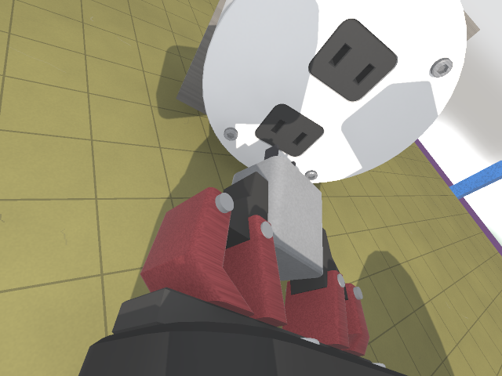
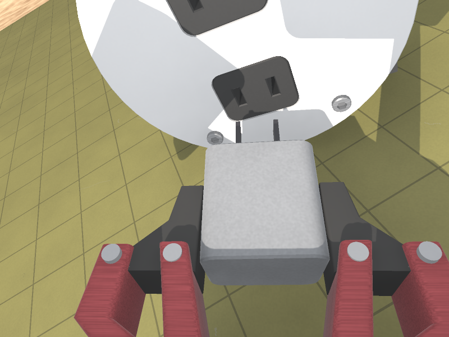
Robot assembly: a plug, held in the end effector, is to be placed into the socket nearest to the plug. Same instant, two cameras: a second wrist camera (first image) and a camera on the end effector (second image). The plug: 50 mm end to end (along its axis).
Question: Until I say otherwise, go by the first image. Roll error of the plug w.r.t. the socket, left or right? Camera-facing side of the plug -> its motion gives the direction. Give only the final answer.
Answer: Right
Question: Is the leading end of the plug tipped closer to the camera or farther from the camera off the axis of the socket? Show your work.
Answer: If it were straight, the plug would be seen about 42° from end-on
It's seen about 48° from end-on
Its back end leans 48 - 42 = 6° farther from the camera, so its leading end points closer to the camera
Final answer: Closer
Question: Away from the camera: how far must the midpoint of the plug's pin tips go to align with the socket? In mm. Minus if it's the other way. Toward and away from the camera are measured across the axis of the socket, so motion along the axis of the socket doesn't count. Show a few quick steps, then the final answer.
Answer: The first image: leading end at (280, 155), socket at (288, 133)
The second image: leading end at (256, 125), socket at (256, 92)
Let g be the gap along the axis, d the offset away from the first image's camera, and s the offset to the right in the first image
s ≈ -4.3 mm
In the first image it looks 9.5 mm out along the axis: 0.61 g + 0.79 d + 0.02 s = 9.5
In the second image it looks 0.0 mm across the axis (right is positive): 0.85 d + 0.53 s = 0.0
Solving: g = 12.2 mm, d = 2.7 mm
Final answer: -2.7
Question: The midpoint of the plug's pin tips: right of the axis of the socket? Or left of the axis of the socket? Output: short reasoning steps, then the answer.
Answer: Leading end at (280, 155), socket at (288, 133)
Gap along the axis ≈ 12.1 mm
Pushed straight in, it lands at (280, 138)
Its miss has a component of 9.1 px left
Scale that way ≈ 2.13 px/mm
Offset = 9.1 / 2.13 = 4.3 mm
Final answer: Left
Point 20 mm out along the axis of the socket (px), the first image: (291, 162)
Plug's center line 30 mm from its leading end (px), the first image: (275, 213)
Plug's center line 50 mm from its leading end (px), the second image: (263, 271)
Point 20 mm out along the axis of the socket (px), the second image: (256, 130)
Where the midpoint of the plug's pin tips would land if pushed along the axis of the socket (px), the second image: (256, 103)
